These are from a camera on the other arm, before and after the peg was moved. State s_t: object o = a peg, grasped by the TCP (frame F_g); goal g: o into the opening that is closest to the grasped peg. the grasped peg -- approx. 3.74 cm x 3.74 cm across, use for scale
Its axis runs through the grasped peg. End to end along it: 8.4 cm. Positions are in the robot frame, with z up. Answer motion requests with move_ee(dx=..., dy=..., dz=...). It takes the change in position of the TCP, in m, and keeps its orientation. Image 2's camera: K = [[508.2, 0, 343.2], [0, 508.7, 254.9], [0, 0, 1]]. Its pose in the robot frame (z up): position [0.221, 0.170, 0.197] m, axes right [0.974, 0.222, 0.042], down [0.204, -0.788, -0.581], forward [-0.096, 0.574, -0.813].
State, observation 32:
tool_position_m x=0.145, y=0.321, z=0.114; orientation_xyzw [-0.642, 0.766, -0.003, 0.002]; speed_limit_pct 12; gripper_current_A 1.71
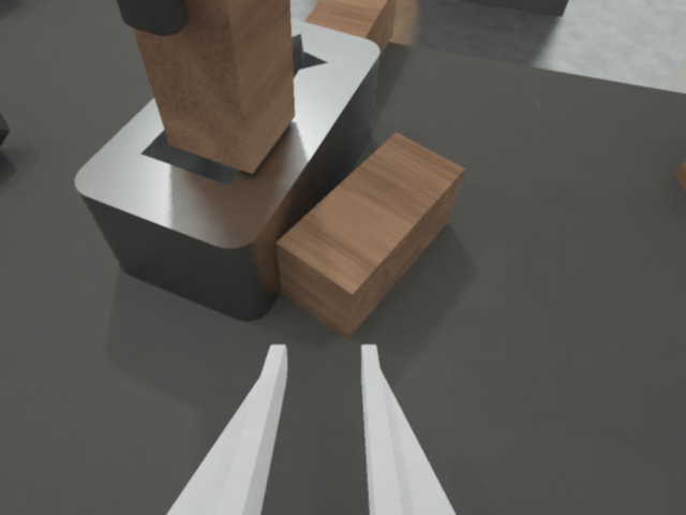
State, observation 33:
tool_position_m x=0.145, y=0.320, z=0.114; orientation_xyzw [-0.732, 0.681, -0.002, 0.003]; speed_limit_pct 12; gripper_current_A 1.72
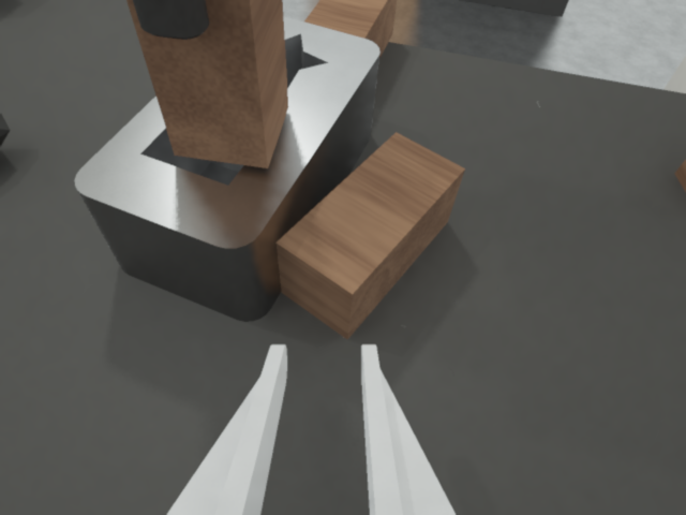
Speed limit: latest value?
12%
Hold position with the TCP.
move_ee(dx=0.000, dy=0.000, dz=0.000)
